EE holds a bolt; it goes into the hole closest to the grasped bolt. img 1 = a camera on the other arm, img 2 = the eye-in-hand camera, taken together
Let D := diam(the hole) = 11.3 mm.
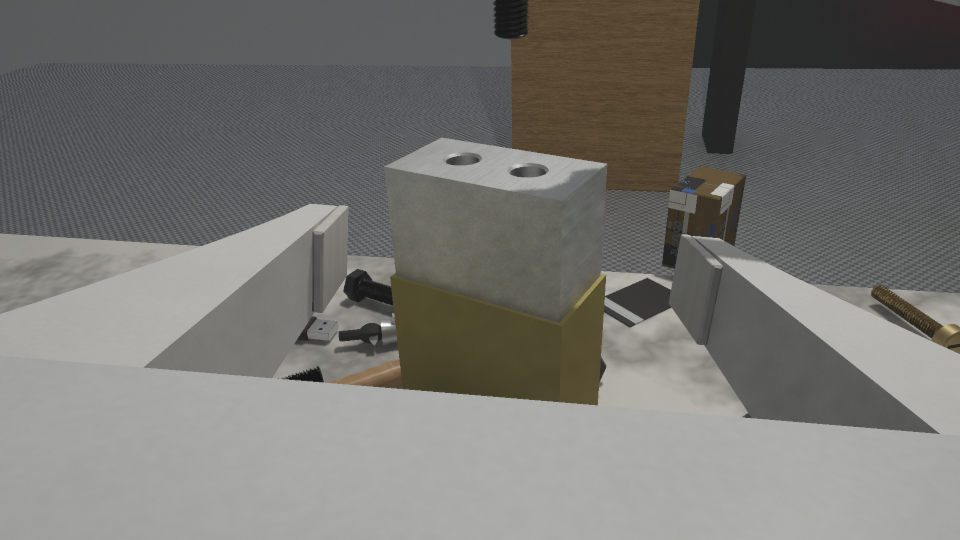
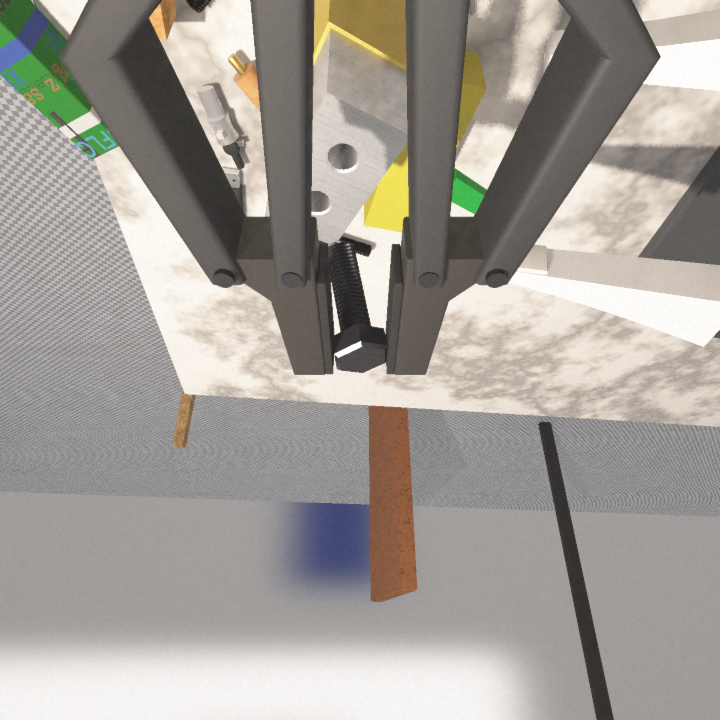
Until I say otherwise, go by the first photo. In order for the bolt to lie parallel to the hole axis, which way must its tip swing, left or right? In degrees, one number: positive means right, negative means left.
0
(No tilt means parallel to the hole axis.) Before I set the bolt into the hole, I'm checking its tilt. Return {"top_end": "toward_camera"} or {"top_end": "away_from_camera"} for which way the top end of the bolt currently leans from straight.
{"top_end": "toward_camera"}
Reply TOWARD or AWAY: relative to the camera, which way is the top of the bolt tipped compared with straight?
TOWARD
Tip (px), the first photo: [511, 33]
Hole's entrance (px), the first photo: [527, 170]
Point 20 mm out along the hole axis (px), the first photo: [528, 106]
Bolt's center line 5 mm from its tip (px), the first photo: [511, 15]
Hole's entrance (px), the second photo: [342, 158]
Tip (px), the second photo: [340, 250]
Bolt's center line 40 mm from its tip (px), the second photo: [359, 349]
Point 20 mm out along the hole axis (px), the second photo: [341, 195]
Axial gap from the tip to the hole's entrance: 40.9 mm
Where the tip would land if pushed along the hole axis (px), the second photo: [342, 169]
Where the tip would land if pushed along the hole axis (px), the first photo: [512, 170]
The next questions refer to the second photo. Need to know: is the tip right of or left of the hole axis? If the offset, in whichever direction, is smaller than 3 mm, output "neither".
neither
